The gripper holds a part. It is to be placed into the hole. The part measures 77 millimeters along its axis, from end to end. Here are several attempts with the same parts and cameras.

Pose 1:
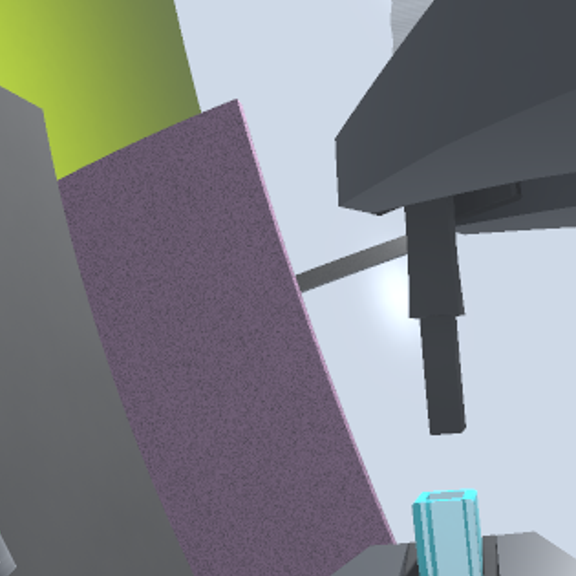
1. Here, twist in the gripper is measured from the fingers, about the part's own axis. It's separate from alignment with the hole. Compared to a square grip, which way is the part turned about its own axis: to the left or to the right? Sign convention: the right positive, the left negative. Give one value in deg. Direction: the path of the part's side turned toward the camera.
32
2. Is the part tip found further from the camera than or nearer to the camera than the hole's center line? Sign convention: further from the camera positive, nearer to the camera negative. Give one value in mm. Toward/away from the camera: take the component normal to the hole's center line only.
0.5
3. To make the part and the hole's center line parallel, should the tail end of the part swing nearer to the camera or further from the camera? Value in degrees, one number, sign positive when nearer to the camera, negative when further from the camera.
-2
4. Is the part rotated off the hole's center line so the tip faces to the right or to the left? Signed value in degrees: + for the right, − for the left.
0
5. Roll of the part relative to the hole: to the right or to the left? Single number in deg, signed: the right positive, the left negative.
-3
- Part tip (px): (448, 432)
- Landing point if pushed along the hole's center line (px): (454, 494)

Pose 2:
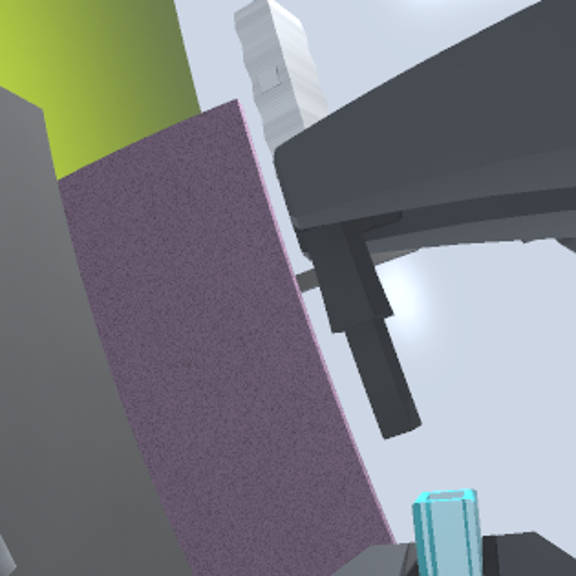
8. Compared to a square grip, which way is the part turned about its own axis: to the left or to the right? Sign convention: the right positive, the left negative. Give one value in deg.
-25
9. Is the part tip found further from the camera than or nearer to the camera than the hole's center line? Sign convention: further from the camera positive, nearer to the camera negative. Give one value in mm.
0.8
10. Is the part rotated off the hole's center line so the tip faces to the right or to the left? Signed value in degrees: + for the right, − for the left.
15
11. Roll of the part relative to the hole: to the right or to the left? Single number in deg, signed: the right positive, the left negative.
-11
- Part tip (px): (403, 432)
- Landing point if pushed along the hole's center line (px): (409, 497)

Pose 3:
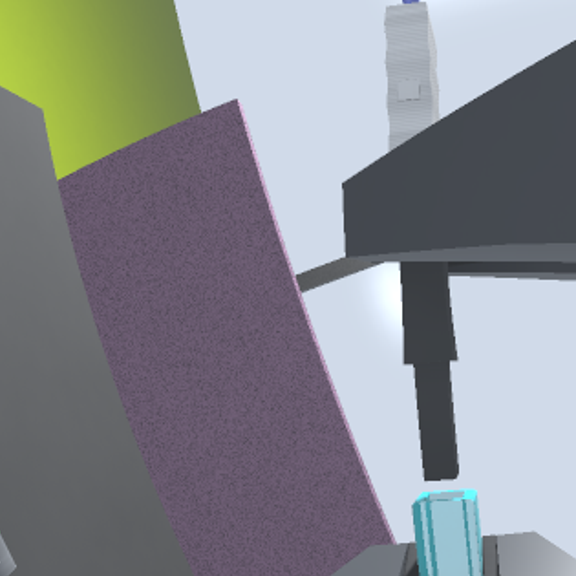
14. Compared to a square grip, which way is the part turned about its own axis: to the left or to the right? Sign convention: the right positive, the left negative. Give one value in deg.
21
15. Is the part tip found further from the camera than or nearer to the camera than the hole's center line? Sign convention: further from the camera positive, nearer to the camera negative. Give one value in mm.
0.2
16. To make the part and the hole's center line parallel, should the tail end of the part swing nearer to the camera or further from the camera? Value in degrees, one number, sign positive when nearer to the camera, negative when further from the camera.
0
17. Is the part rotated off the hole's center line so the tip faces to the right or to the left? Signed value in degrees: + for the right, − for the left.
0
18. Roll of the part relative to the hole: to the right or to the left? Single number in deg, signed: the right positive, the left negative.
0
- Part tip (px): (442, 477)
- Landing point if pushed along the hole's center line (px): (443, 495)

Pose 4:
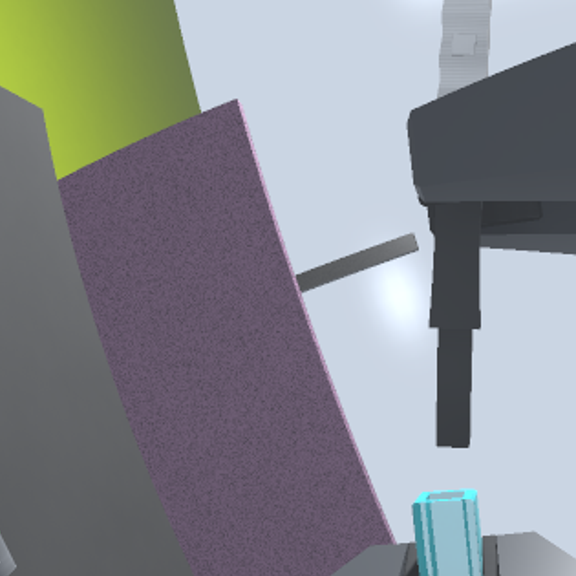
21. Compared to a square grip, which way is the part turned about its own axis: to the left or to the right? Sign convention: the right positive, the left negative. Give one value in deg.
1
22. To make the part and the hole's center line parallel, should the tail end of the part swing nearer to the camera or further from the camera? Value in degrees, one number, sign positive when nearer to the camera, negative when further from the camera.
-6
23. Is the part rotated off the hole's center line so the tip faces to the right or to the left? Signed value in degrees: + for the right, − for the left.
-6
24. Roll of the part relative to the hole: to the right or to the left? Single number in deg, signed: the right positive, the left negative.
2
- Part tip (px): (453, 444)
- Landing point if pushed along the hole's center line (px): (458, 494)

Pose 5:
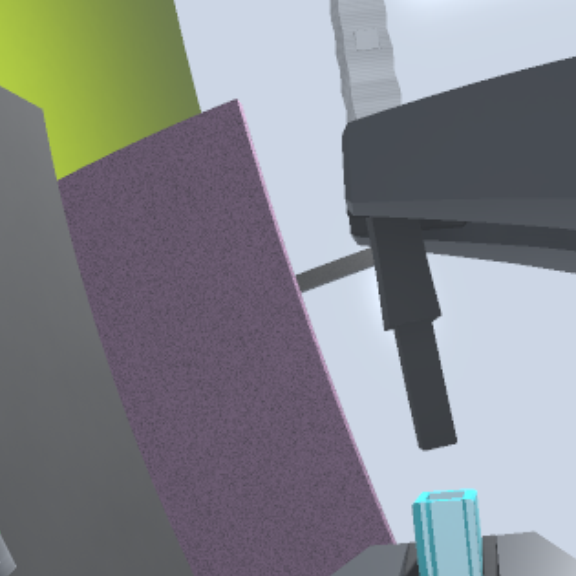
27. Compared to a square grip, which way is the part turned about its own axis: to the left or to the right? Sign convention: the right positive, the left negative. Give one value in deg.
5
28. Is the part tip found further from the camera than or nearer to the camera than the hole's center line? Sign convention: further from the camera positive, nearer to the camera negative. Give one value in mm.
-6.1
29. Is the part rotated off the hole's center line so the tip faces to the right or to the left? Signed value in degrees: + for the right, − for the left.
7
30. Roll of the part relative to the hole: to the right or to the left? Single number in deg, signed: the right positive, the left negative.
16
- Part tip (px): (438, 446)
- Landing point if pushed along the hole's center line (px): (443, 504)

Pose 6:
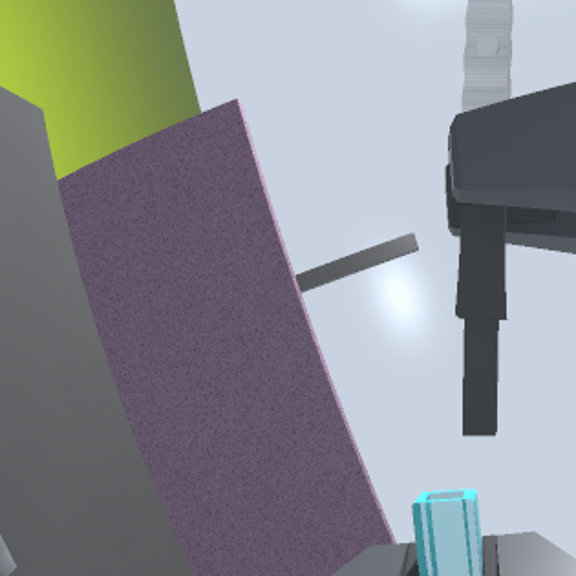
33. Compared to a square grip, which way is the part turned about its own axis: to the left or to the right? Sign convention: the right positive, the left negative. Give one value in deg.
-8
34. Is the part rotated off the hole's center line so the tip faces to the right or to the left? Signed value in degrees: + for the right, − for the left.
-6
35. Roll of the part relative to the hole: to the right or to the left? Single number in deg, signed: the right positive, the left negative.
-1
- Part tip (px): (480, 434)
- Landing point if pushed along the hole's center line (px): (485, 492)

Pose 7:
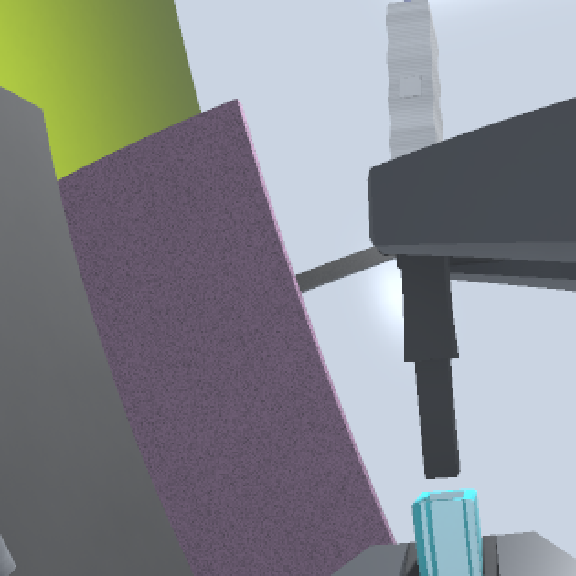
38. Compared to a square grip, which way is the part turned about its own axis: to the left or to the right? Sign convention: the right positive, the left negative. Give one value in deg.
0
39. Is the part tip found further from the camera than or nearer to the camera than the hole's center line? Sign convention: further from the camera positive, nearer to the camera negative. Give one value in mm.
0.0
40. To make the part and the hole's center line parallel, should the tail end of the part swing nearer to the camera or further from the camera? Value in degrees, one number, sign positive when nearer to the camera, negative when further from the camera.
0
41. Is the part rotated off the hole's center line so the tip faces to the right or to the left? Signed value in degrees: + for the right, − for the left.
0
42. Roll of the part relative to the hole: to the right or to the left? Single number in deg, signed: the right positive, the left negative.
0
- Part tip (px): (443, 475)
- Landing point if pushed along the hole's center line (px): (445, 495)

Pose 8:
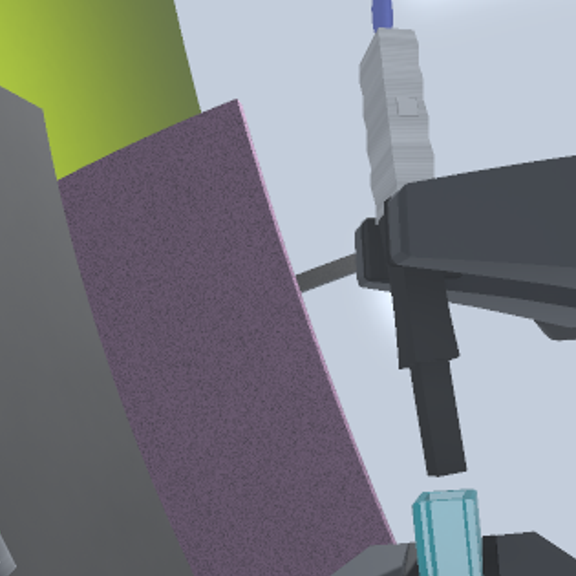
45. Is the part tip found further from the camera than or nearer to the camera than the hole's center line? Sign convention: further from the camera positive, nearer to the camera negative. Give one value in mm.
2.6
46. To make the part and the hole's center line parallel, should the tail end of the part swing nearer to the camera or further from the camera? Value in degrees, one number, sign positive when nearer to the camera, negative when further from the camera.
4
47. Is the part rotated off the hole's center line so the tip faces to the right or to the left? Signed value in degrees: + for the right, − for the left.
4
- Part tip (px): (447, 473)
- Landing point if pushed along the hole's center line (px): (448, 491)
